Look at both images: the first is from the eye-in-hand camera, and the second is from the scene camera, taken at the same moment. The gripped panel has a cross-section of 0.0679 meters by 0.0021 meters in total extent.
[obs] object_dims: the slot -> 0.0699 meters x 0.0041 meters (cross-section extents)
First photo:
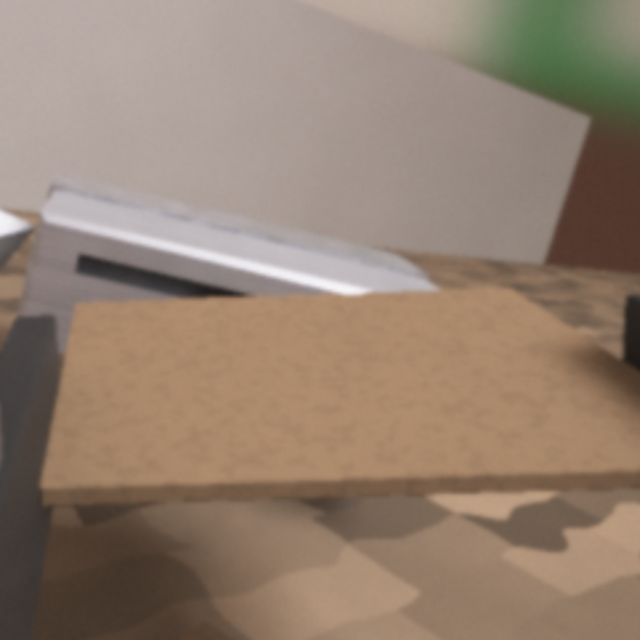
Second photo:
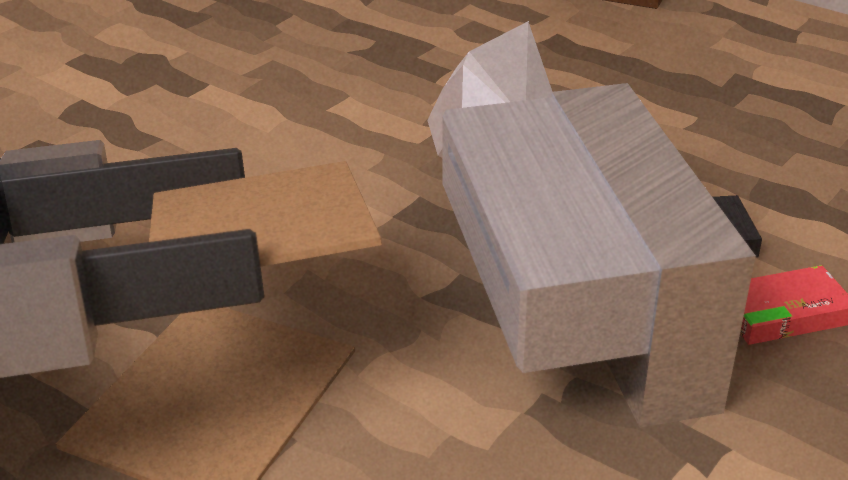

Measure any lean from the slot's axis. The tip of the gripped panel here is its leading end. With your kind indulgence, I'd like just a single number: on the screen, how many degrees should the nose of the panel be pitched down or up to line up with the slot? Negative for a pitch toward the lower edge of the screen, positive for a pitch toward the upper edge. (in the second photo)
-2.4°

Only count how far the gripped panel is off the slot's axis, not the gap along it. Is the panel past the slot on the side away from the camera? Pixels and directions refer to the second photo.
No

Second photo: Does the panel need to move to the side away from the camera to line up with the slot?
Yes

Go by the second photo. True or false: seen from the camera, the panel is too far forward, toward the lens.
True

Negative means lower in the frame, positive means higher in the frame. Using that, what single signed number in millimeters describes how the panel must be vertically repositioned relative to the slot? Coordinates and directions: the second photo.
-7.7 mm

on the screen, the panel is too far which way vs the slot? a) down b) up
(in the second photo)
b
